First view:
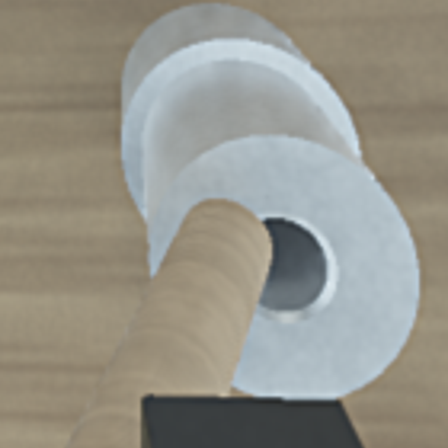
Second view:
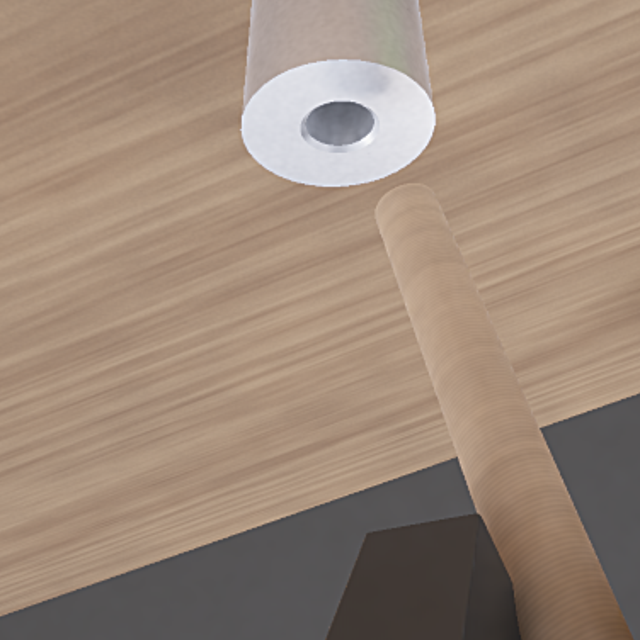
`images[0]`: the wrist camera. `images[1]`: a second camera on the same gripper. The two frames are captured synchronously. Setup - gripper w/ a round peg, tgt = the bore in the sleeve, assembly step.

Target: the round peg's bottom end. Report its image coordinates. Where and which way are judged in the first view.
(225, 242)
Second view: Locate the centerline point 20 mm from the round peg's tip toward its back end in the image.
(474, 380)
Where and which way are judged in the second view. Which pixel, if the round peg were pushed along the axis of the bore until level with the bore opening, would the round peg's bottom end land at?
(399, 136)
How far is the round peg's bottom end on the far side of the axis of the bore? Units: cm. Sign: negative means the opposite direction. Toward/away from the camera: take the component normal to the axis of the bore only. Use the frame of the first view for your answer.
-0.5
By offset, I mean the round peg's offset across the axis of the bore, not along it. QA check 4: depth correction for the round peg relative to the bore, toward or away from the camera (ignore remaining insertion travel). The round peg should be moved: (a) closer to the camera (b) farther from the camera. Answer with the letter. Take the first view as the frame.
b
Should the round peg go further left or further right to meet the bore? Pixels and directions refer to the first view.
right
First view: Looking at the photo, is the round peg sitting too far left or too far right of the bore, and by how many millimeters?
Too far left, 3 mm
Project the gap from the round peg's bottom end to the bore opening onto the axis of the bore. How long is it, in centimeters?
0.9 cm
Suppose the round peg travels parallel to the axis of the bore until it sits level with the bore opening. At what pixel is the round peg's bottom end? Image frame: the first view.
(215, 204)
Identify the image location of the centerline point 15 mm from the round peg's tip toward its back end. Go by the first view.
(182, 346)
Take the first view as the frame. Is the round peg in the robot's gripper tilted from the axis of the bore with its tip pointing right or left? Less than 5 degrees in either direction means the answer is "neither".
Right
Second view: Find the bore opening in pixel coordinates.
(340, 127)
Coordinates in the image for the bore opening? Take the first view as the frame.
(281, 267)
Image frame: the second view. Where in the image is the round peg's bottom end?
(406, 208)
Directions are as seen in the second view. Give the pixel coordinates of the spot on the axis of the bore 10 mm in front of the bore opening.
(342, 209)
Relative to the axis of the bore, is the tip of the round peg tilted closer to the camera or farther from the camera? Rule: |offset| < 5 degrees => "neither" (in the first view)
neither
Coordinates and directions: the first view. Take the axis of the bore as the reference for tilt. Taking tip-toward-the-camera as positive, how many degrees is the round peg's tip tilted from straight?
1.7 degrees
